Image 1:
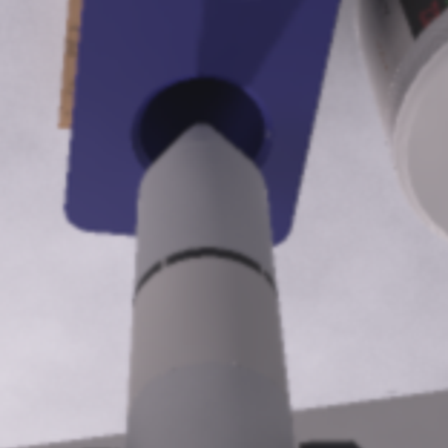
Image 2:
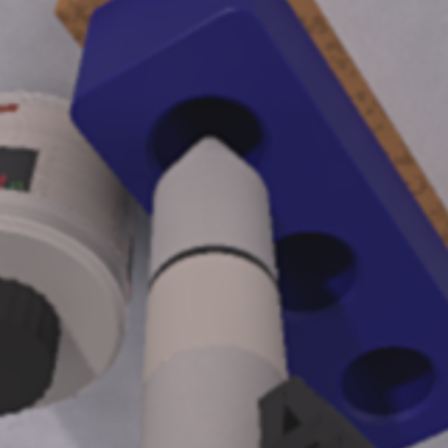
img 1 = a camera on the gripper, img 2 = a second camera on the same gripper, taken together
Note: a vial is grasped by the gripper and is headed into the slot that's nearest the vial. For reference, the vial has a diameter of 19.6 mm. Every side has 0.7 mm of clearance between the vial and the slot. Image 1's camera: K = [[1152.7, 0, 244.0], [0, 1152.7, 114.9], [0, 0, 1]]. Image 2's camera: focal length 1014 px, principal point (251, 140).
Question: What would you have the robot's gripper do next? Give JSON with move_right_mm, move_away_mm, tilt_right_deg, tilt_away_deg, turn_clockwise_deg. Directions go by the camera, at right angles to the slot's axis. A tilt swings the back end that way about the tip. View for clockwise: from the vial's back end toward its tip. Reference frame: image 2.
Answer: {"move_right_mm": -0.1, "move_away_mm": 0.2, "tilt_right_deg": 0, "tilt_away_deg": 0, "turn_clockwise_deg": 0}
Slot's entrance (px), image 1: (202, 136)
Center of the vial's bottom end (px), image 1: (201, 136)
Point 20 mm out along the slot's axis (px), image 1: (204, 206)
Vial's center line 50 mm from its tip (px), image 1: (207, 344)
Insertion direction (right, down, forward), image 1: [-0.05, -0.52, 0.85]
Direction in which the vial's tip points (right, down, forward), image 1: [-0.05, -0.52, 0.85]
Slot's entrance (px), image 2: (209, 149)
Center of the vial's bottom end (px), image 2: (209, 149)
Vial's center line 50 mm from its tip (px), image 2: (213, 330)
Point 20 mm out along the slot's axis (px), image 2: (210, 211)
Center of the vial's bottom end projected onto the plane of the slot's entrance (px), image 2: (209, 148)
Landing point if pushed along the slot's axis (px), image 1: (201, 136)
